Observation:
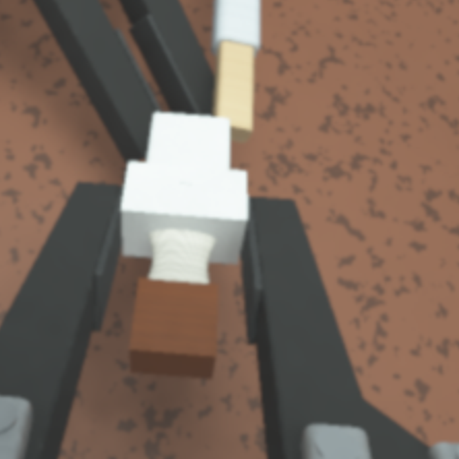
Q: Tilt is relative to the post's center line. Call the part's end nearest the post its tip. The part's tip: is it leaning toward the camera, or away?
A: away
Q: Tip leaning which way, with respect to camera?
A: Away from the camera.
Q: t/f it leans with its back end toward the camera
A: true
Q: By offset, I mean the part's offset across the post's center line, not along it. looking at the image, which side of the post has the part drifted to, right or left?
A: left
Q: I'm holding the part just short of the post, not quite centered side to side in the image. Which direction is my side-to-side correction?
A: Rightward.
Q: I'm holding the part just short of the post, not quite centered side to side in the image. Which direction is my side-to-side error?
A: Leftward.
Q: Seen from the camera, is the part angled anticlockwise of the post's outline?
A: Yes
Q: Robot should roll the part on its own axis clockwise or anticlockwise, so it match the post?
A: clockwise
